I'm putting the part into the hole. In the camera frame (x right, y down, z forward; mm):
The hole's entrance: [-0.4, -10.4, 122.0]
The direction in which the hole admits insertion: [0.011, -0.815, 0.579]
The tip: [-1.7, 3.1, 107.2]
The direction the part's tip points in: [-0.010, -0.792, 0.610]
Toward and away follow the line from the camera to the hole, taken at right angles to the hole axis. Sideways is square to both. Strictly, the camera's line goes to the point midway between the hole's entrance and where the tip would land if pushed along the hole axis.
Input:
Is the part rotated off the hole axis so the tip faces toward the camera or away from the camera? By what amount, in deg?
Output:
away, 2 degrees
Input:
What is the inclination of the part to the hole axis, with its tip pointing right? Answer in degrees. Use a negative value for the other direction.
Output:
-1
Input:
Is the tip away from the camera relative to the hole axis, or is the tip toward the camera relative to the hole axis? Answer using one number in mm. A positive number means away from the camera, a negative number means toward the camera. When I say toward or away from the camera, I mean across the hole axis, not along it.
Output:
-4.2
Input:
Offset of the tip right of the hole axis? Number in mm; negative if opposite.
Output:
-1.1
